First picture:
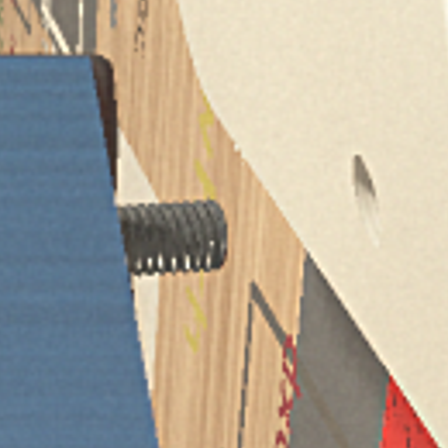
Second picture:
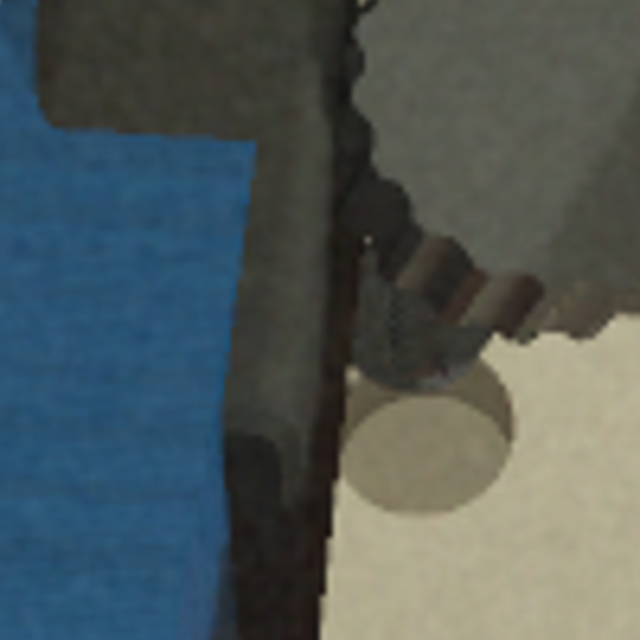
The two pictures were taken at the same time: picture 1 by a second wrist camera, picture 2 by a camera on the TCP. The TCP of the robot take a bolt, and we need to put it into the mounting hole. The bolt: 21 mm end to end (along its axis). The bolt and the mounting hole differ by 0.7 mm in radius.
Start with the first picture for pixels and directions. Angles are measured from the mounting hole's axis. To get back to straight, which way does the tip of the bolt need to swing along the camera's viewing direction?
Toward the camera
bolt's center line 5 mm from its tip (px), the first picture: [145, 239]
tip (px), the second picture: [407, 322]
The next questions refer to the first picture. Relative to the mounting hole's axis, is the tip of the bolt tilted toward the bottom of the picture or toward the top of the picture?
down
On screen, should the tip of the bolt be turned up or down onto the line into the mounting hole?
up
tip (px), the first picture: [216, 235]
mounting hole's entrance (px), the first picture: [366, 201]
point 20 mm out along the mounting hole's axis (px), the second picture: [396, 219]
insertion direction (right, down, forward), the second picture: [-0.06, 0.31, 0.95]
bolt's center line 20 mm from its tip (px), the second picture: [555, 100]
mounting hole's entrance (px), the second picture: [420, 427]
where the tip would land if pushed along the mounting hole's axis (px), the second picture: [419, 425]
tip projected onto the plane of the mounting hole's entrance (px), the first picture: [366, 200]
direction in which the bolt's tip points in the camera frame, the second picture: [-0.30, 0.29, 0.91]
